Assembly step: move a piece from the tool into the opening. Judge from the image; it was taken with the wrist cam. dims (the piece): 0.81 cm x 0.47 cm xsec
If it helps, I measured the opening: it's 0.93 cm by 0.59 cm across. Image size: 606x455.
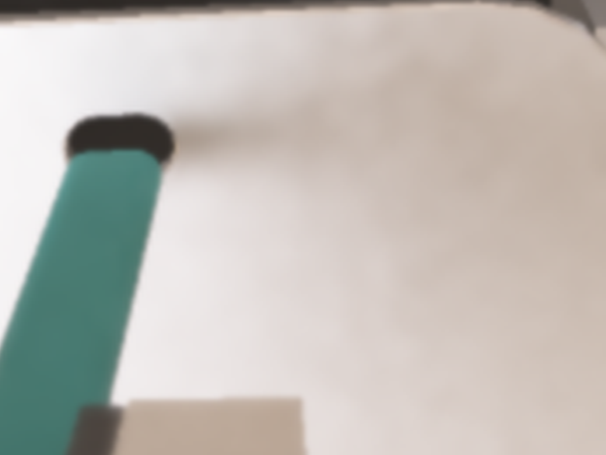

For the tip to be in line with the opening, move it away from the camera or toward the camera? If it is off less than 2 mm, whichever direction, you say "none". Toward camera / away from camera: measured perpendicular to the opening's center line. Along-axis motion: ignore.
none
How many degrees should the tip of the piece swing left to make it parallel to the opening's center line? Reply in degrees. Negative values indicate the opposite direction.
0.0
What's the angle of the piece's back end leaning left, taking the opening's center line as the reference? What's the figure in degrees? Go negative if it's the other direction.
0.0
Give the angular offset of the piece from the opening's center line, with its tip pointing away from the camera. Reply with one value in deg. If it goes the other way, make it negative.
-0.1
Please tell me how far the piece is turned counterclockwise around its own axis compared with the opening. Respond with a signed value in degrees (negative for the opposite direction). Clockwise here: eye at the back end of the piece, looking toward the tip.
0.0
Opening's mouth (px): (119,149)
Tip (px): (112,178)
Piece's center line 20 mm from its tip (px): (79,287)
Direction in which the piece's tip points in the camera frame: [-0.07, -0.27, 0.96]
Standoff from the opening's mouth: 7 mm
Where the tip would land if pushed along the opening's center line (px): (121,148)
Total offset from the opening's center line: 0 mm
